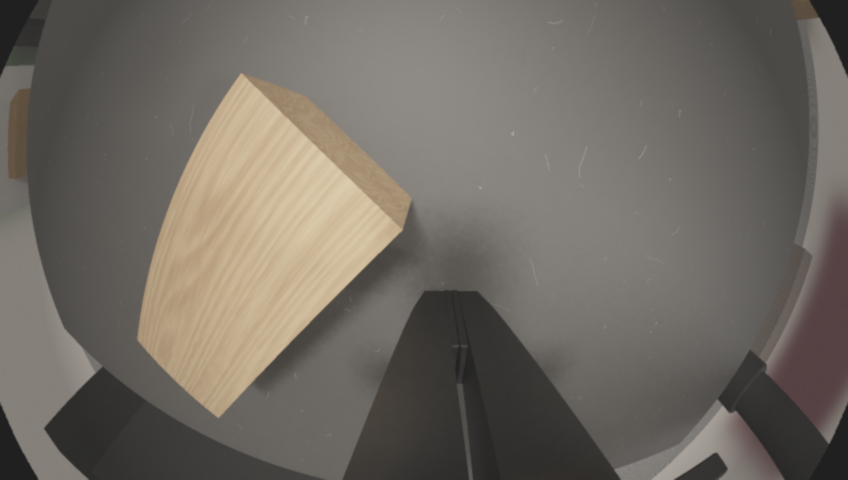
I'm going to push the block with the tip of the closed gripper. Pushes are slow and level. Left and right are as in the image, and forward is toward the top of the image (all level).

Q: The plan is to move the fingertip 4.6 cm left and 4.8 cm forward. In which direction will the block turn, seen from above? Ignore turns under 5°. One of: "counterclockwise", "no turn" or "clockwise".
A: counterclockwise

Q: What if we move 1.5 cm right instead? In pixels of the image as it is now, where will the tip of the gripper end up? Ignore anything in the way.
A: [488, 306]
